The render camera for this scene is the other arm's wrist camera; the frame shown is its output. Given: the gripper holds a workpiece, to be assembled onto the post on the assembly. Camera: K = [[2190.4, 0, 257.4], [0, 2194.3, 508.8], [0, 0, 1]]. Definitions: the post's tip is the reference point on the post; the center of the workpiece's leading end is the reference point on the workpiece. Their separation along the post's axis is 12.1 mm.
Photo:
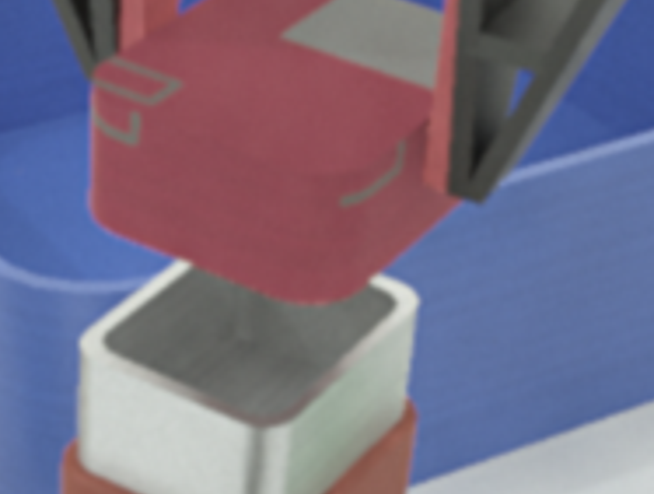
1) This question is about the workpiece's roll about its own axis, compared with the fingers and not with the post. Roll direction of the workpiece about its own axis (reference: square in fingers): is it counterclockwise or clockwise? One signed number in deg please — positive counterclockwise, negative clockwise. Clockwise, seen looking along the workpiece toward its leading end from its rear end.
-5
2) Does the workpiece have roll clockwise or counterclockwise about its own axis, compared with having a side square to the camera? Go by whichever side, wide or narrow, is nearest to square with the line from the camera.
Clockwise
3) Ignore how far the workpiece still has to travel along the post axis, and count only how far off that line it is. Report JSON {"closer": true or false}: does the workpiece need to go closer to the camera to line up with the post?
{"closer": true}
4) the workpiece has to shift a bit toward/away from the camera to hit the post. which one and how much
toward, 3 mm
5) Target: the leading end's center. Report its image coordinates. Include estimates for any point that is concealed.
[292, 190]
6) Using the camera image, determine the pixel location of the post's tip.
[252, 320]
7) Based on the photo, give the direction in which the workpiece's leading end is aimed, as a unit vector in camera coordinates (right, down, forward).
[-0.06, 0.78, 0.63]
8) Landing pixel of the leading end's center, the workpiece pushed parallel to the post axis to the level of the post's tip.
[282, 302]
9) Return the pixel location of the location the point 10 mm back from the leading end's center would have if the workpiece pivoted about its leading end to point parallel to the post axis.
[300, 91]
